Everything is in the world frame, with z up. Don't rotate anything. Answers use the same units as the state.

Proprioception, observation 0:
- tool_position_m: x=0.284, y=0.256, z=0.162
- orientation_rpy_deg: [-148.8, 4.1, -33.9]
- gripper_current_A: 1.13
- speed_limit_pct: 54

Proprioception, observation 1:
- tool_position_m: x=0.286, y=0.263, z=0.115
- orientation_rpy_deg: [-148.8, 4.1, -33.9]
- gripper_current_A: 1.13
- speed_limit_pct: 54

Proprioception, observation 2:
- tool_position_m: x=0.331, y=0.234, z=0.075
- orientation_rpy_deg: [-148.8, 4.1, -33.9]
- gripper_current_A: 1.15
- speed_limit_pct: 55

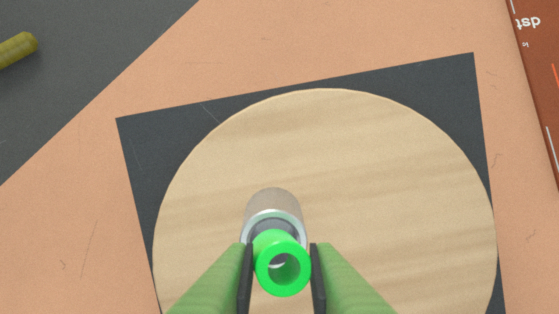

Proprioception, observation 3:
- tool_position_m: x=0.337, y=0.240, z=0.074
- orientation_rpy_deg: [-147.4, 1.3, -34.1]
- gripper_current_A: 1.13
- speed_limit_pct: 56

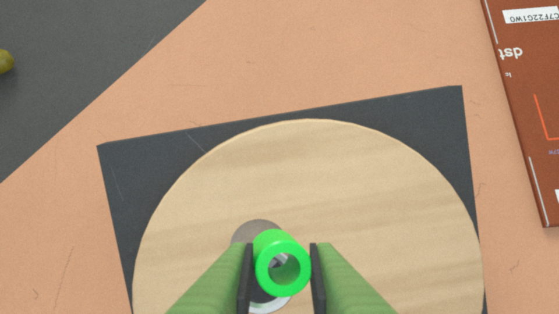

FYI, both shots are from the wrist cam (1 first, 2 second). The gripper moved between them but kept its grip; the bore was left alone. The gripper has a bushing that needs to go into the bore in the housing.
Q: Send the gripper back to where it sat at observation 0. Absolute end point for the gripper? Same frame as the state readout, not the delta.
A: x=0.284, y=0.256, z=0.162

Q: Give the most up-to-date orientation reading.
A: [-147.4, 1.3, -34.1]
